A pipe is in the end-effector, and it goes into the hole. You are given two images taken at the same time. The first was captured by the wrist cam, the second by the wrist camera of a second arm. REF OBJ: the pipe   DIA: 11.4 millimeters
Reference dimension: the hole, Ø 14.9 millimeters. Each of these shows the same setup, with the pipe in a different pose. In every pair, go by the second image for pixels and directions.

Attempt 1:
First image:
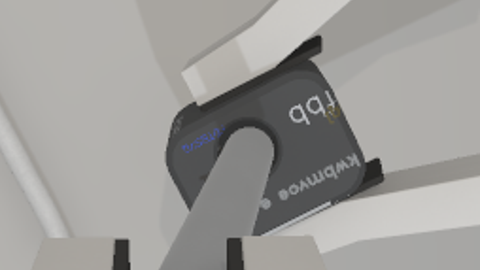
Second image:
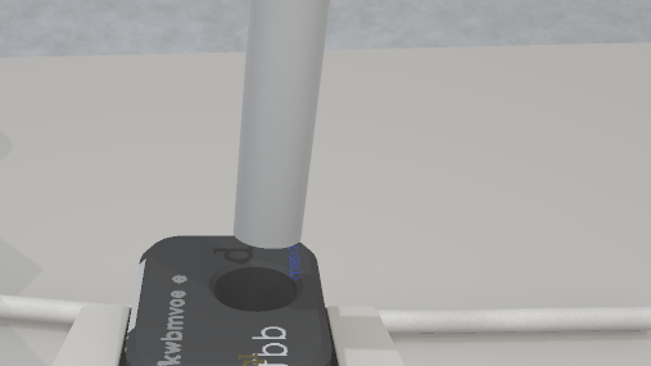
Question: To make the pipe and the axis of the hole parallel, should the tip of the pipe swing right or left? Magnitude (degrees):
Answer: Right, 3°
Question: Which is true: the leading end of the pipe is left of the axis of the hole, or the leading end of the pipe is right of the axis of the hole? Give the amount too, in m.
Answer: Right, 0.0017 m

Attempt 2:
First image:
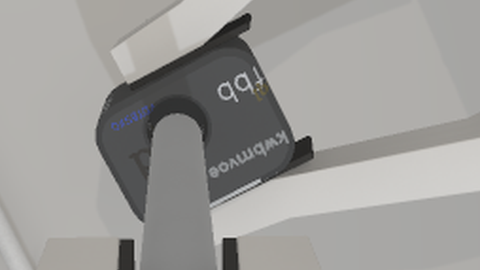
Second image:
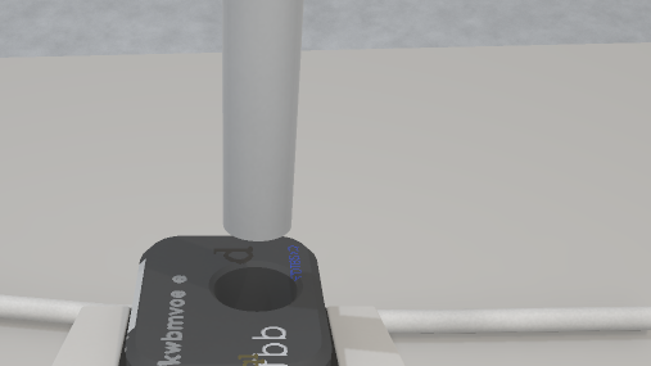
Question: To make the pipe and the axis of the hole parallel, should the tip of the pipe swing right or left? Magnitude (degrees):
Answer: 0°
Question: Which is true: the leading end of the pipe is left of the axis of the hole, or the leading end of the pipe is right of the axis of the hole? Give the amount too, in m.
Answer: 0.0000 m

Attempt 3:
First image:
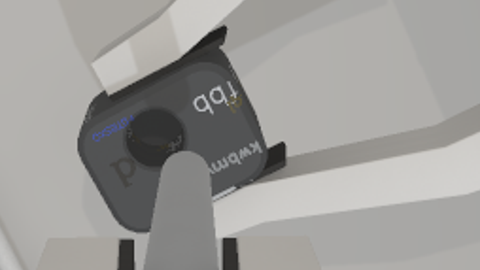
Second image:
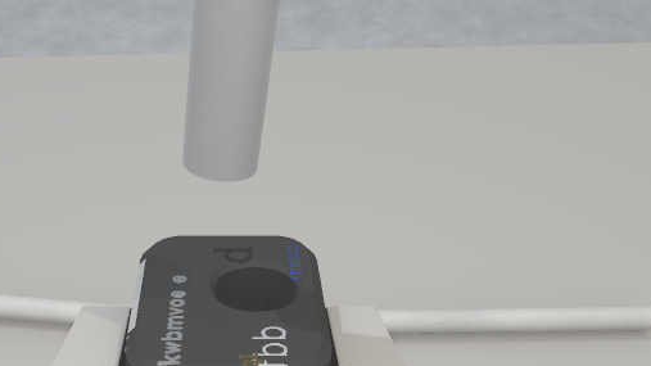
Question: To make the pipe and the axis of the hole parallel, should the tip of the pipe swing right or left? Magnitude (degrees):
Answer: Right, 6°
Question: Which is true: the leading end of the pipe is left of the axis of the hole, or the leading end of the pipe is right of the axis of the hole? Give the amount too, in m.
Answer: Left, 0.0060 m

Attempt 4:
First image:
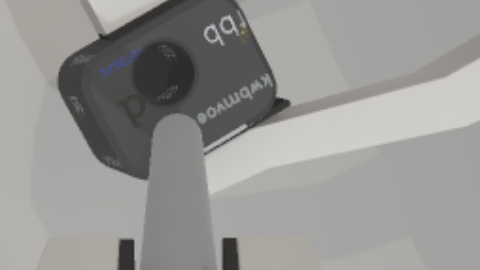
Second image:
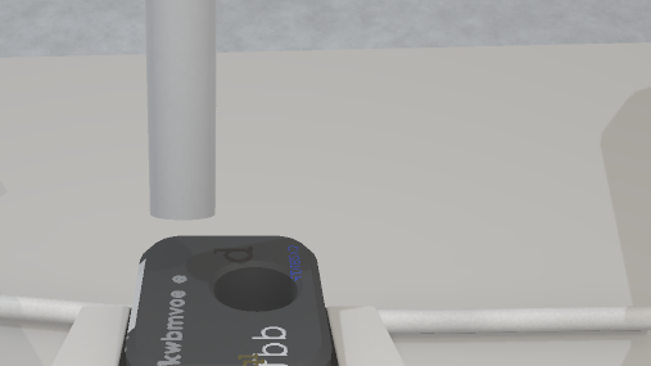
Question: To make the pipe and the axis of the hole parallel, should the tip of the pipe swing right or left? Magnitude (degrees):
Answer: Right, 1°
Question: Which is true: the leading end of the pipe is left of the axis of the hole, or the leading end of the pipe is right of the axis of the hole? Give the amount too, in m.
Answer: Left, 0.0127 m

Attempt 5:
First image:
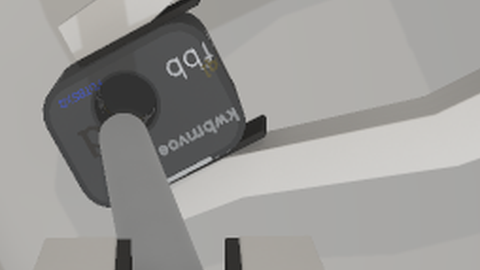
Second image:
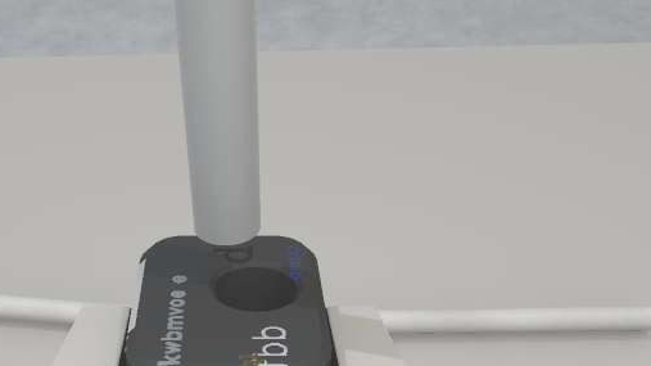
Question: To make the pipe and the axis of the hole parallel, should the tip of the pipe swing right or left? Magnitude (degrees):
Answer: Left, 3°
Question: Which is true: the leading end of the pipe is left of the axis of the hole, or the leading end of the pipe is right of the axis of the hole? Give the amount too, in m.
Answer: Left, 0.0050 m
